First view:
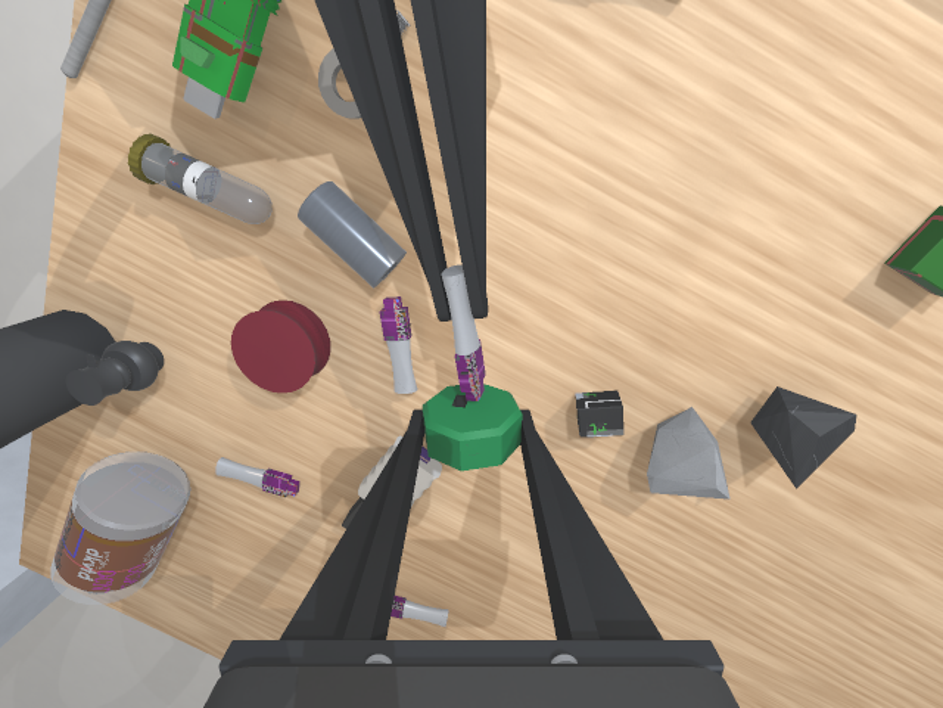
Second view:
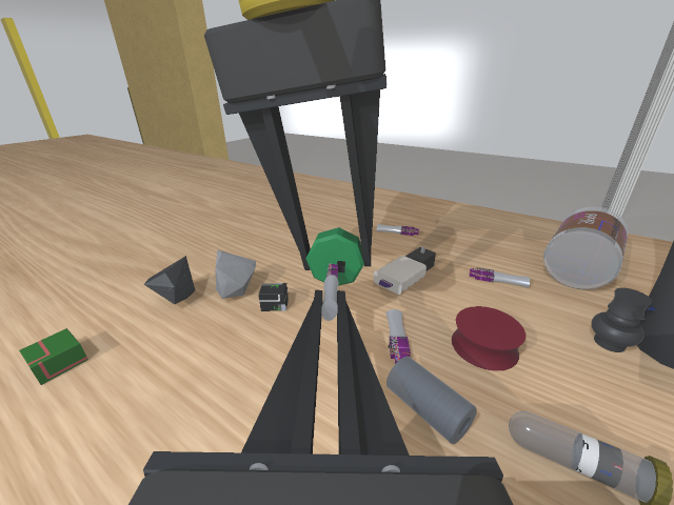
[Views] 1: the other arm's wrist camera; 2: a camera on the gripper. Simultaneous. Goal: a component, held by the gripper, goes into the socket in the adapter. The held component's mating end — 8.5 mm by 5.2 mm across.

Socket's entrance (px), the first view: (460, 401)
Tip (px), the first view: (475, 395)
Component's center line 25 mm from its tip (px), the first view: (466, 341)
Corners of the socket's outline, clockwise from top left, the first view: (456, 394), (469, 395), (465, 407), (451, 406)
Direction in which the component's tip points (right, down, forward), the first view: [0.15, 0.88, 0.45]
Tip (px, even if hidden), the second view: (331, 269)
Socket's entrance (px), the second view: (341, 266)
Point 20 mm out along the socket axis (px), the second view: (337, 279)
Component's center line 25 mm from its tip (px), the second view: (330, 285)
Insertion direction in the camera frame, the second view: [0.13, -0.39, 0.91]
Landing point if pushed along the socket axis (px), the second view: (332, 268)
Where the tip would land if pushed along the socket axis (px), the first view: (475, 400)
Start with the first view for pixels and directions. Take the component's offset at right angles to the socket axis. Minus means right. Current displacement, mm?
-6 mm
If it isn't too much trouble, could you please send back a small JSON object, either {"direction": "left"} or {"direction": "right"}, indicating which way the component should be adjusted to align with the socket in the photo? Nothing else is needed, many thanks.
{"direction": "left"}
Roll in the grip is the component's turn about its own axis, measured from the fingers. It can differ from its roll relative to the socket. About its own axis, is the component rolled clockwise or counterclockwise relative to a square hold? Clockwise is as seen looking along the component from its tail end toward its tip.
Clockwise
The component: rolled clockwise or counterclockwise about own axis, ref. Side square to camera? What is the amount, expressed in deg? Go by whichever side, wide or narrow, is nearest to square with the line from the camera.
Unclear from this view: probably between 48 deg clockwise and 17 deg clockwise. A closer look or another angle would help.
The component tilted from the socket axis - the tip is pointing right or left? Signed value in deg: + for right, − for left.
7
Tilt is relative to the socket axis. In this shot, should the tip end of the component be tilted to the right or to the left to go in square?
It should be tilted to the left.
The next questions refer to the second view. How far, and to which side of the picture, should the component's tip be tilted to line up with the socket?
6° to the right
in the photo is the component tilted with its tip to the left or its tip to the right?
left
